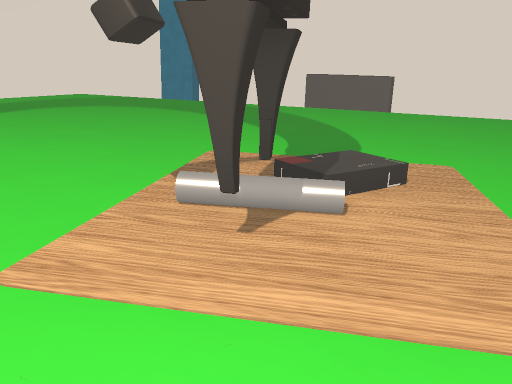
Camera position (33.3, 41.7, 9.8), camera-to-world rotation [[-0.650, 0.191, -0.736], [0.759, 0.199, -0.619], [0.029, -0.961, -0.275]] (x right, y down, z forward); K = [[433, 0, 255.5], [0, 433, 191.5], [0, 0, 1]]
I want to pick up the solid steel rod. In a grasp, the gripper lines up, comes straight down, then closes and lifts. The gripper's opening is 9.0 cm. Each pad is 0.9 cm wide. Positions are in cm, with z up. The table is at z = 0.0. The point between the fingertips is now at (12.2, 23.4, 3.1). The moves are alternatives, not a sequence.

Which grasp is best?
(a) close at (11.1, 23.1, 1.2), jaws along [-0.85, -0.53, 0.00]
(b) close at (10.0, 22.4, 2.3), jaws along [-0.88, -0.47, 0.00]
(a)
